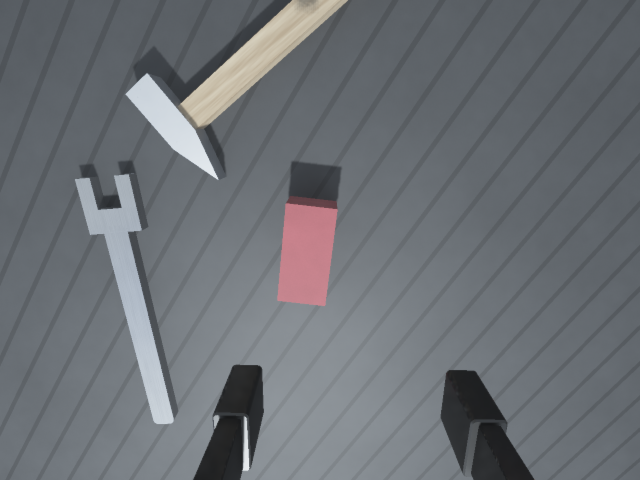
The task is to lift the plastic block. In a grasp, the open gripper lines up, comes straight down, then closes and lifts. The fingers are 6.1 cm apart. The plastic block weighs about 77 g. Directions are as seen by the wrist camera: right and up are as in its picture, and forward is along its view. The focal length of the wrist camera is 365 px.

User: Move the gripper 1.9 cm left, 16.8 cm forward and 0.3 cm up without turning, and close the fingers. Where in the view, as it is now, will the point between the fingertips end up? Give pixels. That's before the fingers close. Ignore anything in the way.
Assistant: (310, 300)

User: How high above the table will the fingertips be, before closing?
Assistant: 1.6 cm

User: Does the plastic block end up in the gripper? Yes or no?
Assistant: Yes

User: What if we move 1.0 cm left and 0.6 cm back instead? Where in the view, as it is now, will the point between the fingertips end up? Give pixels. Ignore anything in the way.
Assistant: (323, 400)

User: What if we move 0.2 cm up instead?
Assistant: (352, 386)

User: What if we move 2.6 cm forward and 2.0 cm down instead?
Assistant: (347, 413)

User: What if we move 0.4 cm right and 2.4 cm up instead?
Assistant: (363, 321)

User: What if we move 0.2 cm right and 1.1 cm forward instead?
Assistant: (355, 379)

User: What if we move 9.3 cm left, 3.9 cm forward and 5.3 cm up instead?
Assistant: (136, 238)

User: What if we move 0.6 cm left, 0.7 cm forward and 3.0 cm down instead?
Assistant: (334, 467)
